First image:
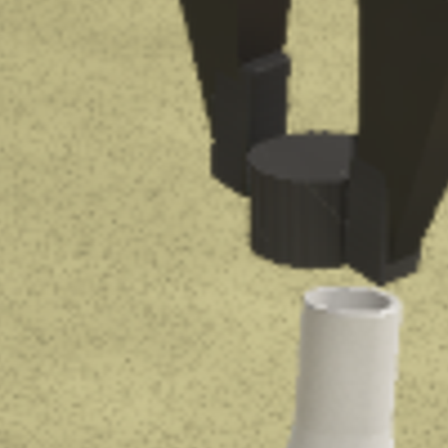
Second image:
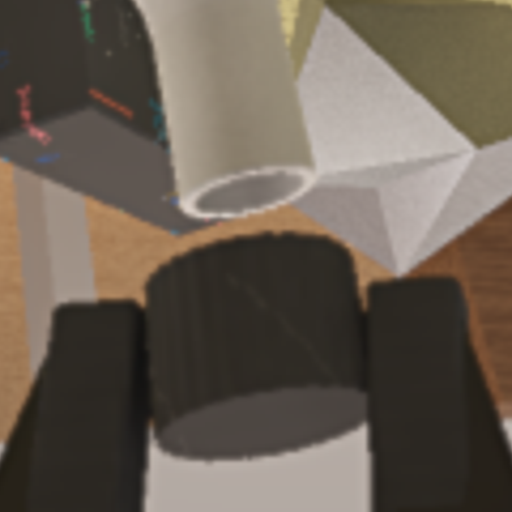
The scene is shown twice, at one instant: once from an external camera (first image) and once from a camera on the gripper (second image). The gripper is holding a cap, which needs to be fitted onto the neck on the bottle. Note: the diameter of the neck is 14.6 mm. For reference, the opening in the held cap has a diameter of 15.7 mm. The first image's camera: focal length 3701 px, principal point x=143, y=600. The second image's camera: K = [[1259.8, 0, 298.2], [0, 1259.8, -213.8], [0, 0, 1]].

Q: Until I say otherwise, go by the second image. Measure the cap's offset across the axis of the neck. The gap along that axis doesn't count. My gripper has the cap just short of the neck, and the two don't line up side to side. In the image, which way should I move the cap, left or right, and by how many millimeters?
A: Right, 1.6 mm
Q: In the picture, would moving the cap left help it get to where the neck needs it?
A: No
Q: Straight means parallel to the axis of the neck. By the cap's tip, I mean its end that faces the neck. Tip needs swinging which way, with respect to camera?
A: Toward the camera.
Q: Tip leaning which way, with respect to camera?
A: Away from the camera.
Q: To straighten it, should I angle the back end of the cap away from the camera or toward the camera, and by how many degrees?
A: Away from the camera, 7 degrees
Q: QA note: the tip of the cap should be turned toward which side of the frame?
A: Left
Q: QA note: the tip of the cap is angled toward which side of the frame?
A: Right
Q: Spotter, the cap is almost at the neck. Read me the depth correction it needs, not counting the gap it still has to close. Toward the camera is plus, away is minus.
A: -7.5 mm
